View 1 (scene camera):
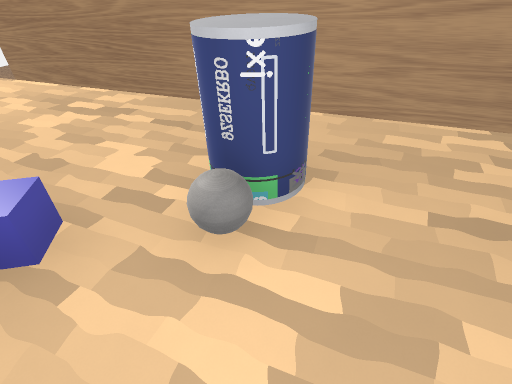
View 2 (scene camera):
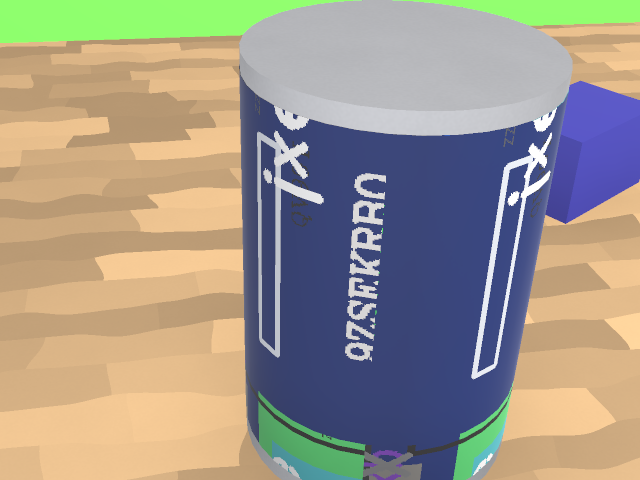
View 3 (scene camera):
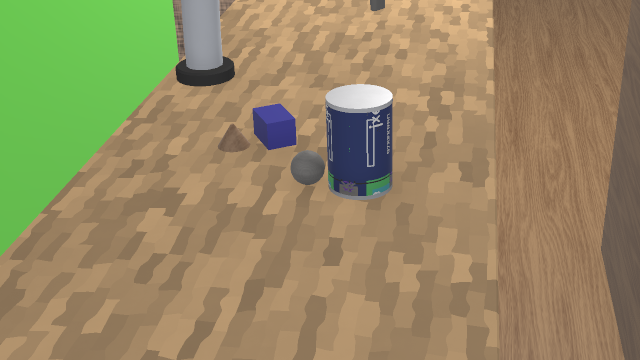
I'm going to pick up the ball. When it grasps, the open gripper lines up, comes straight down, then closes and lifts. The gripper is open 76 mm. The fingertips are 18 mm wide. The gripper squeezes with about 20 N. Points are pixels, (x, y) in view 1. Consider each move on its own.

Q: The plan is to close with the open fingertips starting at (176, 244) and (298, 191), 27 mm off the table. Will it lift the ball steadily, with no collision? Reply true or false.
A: false

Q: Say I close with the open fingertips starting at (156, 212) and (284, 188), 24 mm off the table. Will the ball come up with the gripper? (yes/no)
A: yes
